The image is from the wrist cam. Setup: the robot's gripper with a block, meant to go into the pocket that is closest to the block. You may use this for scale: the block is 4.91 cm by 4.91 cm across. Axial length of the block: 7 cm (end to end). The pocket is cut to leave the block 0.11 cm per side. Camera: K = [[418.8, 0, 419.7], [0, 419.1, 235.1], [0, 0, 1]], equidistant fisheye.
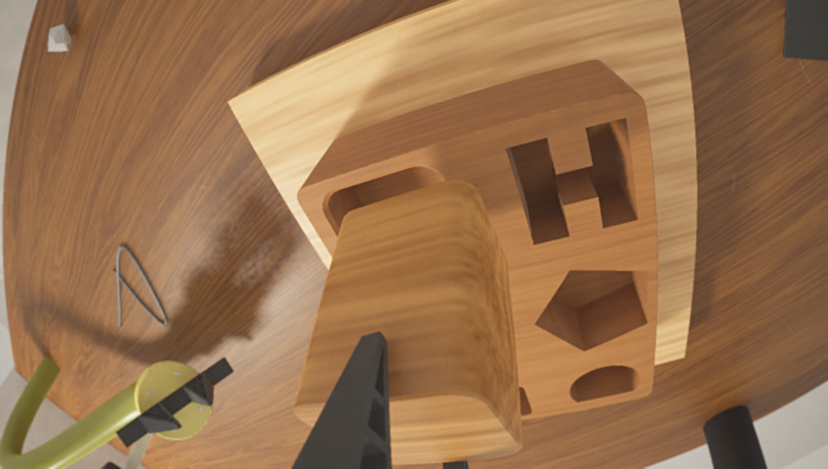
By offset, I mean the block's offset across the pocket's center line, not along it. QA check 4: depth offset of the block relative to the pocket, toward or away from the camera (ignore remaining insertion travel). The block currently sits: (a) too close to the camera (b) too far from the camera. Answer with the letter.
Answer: a
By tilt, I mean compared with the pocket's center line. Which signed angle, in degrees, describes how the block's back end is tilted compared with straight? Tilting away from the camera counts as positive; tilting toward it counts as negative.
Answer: +6.4°
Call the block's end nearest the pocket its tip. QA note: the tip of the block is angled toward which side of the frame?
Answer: Left
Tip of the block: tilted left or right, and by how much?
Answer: Left by 4.5°
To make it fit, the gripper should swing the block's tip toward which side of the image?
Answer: Right
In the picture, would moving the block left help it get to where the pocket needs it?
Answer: Yes
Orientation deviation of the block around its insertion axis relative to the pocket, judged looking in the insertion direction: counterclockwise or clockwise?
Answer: counterclockwise
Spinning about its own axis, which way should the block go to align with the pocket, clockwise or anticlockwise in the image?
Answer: It should go clockwise.
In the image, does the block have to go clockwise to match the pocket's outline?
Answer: Yes.
